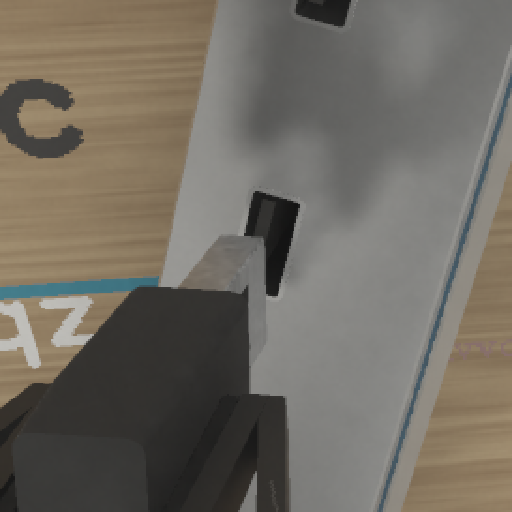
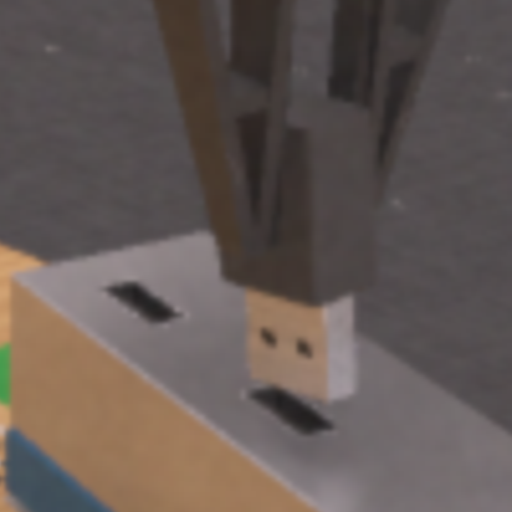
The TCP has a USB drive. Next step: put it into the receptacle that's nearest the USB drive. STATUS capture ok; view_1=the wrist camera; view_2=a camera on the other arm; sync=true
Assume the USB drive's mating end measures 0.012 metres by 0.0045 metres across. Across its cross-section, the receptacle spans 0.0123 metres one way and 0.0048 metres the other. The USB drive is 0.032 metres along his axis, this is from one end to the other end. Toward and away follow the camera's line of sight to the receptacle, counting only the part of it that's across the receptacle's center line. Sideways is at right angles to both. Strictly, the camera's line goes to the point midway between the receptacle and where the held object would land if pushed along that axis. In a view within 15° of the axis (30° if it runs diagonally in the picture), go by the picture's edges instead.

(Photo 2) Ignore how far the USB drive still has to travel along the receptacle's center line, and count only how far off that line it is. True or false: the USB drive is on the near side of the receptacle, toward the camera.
True

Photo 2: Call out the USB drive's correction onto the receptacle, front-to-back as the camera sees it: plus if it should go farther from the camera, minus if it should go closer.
+2.2 mm

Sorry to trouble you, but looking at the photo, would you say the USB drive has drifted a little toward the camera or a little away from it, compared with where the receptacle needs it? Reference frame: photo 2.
toward

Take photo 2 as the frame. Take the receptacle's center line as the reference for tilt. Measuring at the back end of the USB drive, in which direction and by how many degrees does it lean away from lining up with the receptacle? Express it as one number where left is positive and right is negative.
+4°

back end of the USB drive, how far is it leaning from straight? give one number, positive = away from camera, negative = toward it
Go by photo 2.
+4°

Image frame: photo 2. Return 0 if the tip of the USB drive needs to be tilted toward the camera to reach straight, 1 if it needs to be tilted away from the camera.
1

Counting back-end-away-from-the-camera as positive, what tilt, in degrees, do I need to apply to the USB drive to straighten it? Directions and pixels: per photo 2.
-4 degrees

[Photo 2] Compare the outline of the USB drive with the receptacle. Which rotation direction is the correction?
Clockwise

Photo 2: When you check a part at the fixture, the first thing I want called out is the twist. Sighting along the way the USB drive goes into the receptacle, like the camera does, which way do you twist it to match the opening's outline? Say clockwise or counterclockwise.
clockwise

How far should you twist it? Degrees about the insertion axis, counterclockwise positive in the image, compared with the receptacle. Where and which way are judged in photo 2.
-14

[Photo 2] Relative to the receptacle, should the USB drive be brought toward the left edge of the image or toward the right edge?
It should be brought toward the left edge.

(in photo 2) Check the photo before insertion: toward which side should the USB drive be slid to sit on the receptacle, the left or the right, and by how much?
The left, 1.2 mm

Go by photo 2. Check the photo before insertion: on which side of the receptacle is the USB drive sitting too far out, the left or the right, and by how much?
The right, 1.2 mm
